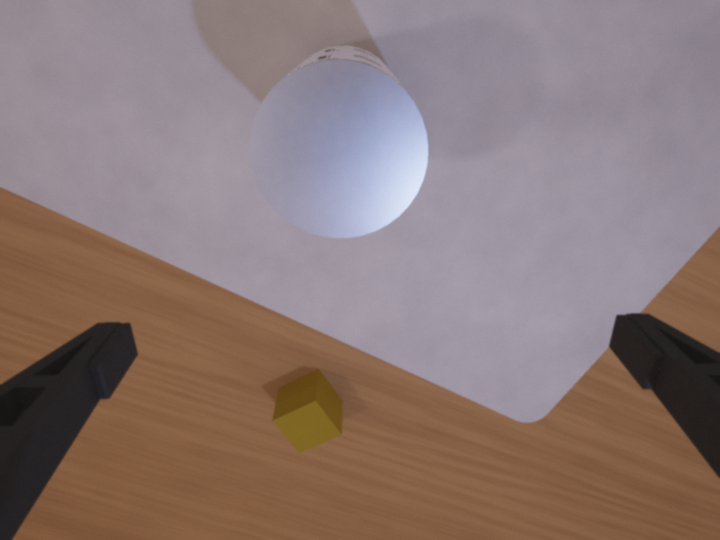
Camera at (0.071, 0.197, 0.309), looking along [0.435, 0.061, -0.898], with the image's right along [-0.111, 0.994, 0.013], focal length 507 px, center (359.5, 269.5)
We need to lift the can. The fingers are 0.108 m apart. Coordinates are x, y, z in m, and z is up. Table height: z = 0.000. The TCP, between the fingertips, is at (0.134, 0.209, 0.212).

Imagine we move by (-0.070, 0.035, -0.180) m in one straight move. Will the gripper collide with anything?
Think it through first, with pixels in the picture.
Path of the gripper's tip: (374, 334) to (447, 16)
Height above the table: 0.212 m to 0.033 m
After 0.099 m, a finger hits the can at (269, 129).
Answer: Yes.

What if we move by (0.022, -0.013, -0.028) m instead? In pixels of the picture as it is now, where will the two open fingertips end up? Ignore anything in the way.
(132, 342) and (499, 336)

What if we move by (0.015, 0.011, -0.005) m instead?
(191, 381) and (624, 373)
